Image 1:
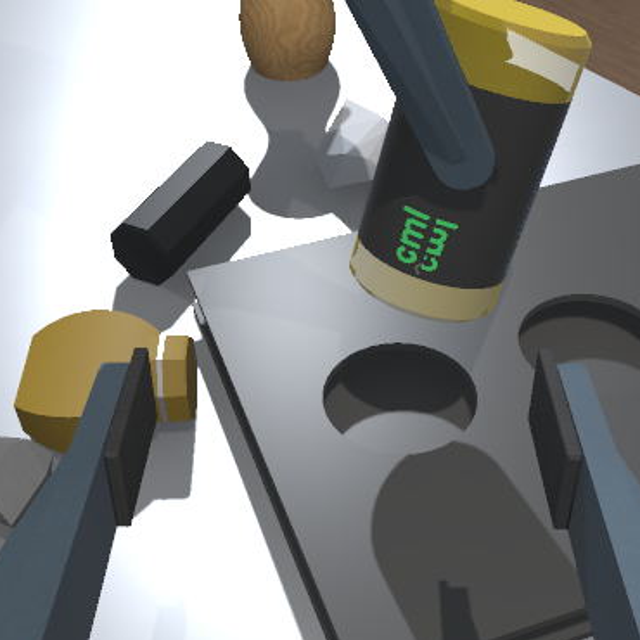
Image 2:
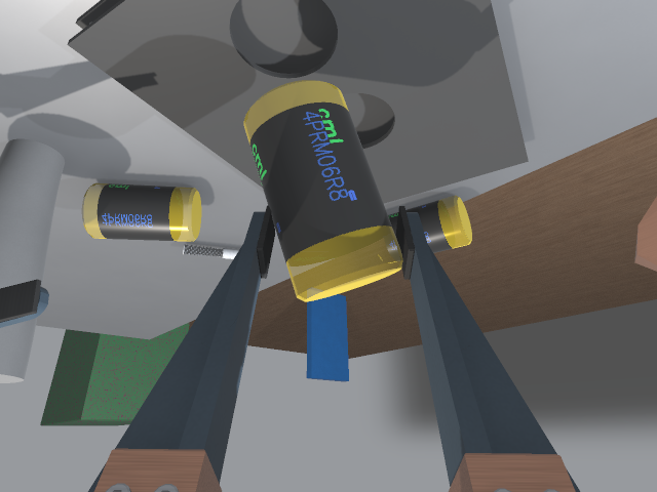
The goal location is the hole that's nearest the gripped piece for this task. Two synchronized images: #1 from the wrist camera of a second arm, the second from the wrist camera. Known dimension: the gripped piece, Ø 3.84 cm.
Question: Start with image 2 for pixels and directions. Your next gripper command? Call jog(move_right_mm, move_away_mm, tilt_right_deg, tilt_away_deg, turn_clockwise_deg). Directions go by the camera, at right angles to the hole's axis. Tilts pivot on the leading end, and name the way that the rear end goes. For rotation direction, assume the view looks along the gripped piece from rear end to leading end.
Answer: jog(-4.3, -3.2, -19, -11, 0)
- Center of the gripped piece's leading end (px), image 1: (420, 289)
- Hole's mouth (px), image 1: (399, 395)
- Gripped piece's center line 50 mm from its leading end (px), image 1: (483, 96)
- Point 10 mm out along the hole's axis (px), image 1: (400, 370)
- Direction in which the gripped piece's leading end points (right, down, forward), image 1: [-0.24, 0.82, 0.52]
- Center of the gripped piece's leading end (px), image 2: (292, 109)
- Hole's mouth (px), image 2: (284, 36)
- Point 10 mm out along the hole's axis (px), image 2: (283, 53)
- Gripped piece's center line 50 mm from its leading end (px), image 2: (334, 233)
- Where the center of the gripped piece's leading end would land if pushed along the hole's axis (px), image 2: (294, 43)
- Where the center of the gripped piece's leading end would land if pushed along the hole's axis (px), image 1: (414, 387)
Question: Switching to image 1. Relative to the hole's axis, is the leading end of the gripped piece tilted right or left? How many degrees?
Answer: Left, 14°
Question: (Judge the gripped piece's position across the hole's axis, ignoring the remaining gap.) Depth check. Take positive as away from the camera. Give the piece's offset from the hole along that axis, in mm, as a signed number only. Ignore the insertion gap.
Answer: +3.6
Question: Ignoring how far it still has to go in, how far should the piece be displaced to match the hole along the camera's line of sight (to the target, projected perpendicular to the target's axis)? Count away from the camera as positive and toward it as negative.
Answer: -3.6 mm
